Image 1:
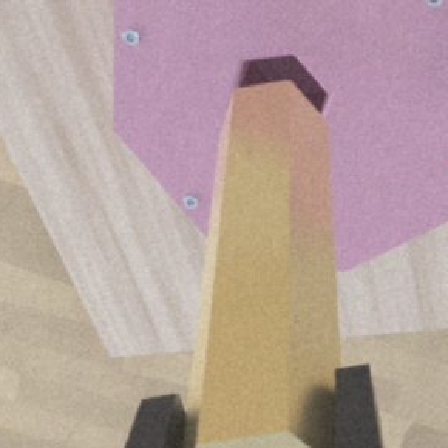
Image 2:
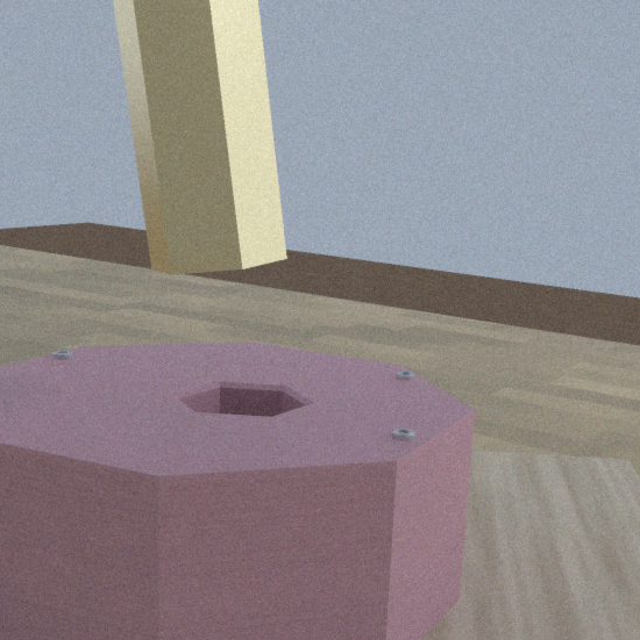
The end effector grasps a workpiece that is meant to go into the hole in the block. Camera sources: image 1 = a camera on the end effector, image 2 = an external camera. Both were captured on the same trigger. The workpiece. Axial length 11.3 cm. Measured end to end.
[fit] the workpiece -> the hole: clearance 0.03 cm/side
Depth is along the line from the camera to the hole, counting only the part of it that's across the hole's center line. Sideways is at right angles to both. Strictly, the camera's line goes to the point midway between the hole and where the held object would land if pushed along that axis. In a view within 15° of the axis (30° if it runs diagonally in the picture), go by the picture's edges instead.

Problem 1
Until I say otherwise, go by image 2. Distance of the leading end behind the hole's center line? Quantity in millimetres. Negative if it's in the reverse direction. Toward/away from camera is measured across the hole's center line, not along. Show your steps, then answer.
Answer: Image 2: leading end at (219, 264), hole at (243, 398)
Image 1: leading end at (273, 130), hole at (279, 102)
Let g be the gap along the axis, d the offset away from image 2's camera, and s the offset to the right in image 2
s ≈ -5.1 mm
In image 2 it looks 24.6 mm out along the axis: 0.97 g + 0.26 d = 24.6
In image 1 it looks 0.7 mm across the axis (right is positive): 0.65 d - 0.76 s = 0.7
Solving: g = 26.7 mm, d = -4.9 mm
Answer: -4.9
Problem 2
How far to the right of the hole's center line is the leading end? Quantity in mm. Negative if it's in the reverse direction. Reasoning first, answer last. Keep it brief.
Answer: Leading end at (219, 264), hole at (243, 398)
Gap along the axis ≈ 26.7 mm
Pushed straight in, it lands at (216, 403)
Its miss has a component of 26.6 px to the left
Scale that way ≈ 5.25 px/mm
Offset = 26.6 / 5.25 = 5.1 mm
Answer: -5.1
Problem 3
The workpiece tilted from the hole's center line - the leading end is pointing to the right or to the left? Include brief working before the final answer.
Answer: Leading end at (219, 264)
30 mm back along its center line: (197, 95)
If it were straight, that would be at (221, 94)
The difference has a component of 24.5 px to the left
At about 5.75 px/mm, that's 24.5 / 5.75 = 4.3 mm
Its rear end leans asin(4.3 / 30) = 8° that way, so its leading end points to the right
Answer: Right
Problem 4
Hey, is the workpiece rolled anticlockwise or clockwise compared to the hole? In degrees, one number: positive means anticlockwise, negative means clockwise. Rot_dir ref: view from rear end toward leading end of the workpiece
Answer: -2
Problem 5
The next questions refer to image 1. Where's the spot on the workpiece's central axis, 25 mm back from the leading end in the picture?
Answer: (271, 184)
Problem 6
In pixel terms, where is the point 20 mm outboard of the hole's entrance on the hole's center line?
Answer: (266, 140)
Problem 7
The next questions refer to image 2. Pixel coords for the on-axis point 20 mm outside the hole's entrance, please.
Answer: (245, 296)
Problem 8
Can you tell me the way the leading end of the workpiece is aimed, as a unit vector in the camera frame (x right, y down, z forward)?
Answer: [0.08, 0.96, 0.26]
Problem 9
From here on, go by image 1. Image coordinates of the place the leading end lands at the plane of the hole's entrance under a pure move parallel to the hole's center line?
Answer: (290, 79)
